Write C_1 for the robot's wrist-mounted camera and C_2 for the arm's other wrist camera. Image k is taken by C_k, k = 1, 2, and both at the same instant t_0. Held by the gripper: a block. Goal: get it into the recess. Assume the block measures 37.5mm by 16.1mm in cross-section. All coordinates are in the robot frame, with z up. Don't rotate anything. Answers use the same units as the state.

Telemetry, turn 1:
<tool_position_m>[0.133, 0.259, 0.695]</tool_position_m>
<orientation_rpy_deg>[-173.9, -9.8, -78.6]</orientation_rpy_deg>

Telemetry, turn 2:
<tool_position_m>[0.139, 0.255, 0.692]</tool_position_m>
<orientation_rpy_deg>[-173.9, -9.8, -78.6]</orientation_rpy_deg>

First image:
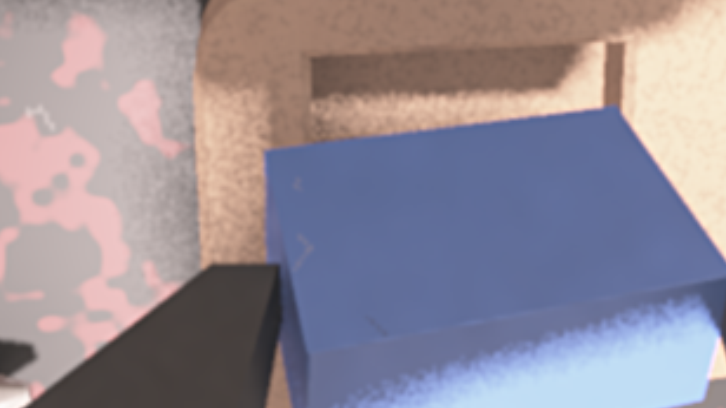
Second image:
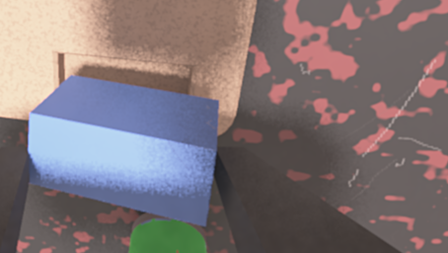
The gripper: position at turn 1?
[0.133, 0.259, 0.695]
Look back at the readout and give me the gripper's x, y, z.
[0.139, 0.255, 0.692]
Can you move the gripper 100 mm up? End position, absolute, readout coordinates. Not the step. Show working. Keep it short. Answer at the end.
Now at [0.139, 0.255, 0.692]
Move by [0.000, 0.000, 0.100]
x: 0.139 + 0.000 = 0.139
y: 0.255 + 0.000 = 0.255
z: 0.692 + 0.100 = 0.792
So: [0.139, 0.255, 0.792]
